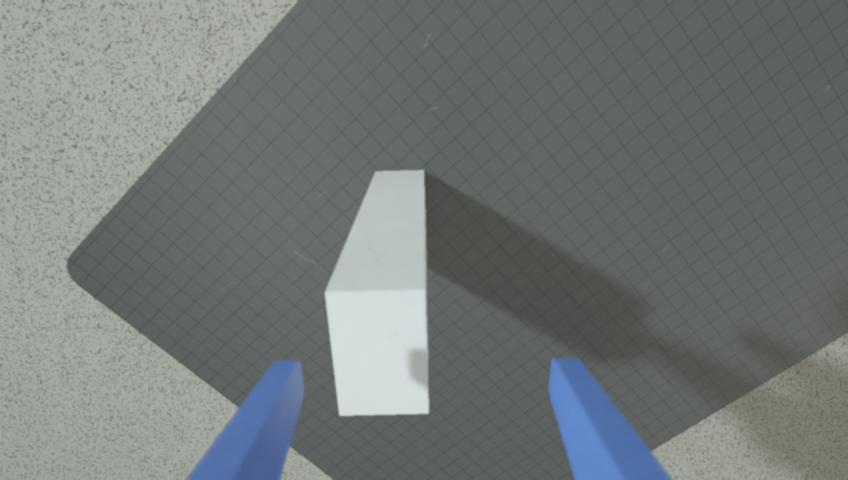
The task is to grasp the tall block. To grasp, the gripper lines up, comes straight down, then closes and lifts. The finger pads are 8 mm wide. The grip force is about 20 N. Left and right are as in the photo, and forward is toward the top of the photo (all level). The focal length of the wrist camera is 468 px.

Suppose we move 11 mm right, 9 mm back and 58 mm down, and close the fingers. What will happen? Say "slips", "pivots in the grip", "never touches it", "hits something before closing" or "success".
hits something before closing

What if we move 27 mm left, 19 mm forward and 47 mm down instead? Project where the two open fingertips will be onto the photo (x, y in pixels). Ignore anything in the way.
[239, 210] and [415, 208]

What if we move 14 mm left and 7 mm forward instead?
[227, 344] and [482, 341]

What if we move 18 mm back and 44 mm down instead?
[343, 332] and [507, 331]
